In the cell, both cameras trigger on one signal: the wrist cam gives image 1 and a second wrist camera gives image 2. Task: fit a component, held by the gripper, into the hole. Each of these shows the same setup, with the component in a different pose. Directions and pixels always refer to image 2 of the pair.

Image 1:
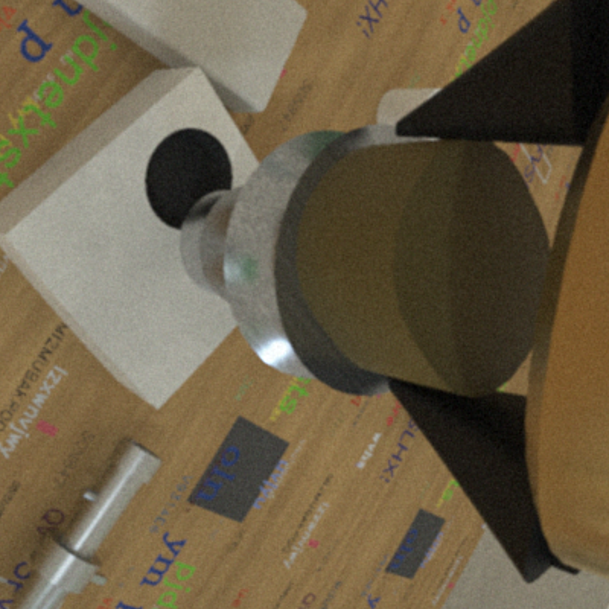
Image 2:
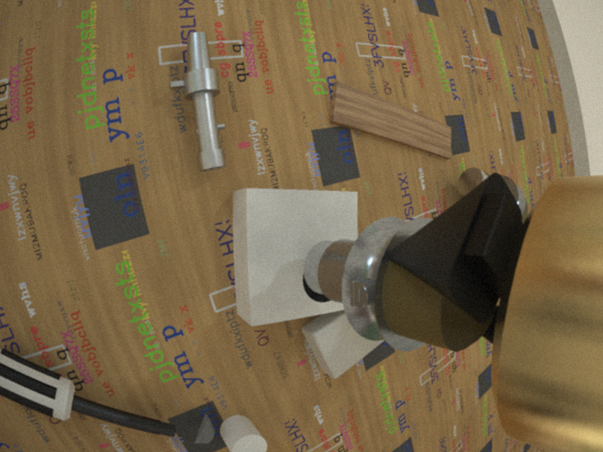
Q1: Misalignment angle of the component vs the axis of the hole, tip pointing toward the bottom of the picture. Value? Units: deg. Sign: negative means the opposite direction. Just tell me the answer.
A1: 2

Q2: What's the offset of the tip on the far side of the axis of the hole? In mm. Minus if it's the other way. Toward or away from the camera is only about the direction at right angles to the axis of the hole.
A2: -15.2

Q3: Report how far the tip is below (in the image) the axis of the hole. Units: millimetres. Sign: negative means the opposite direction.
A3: -6.2

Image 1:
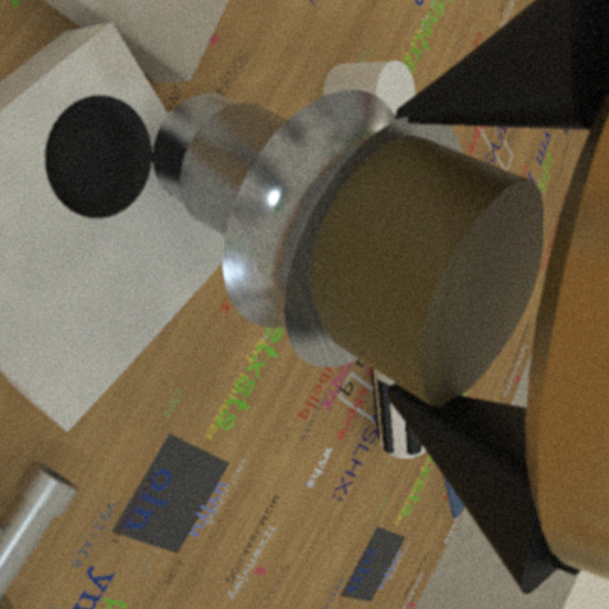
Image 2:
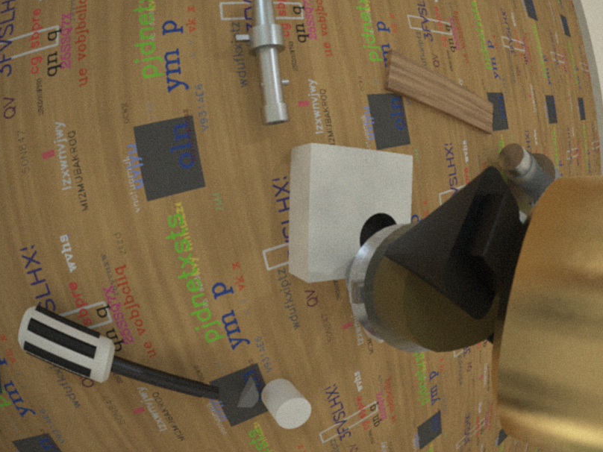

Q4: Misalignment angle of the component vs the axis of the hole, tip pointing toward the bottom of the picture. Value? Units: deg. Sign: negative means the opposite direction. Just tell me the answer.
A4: 5

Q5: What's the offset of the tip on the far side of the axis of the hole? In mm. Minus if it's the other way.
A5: -6.7

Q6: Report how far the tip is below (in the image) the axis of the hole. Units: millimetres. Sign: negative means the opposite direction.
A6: 25.1
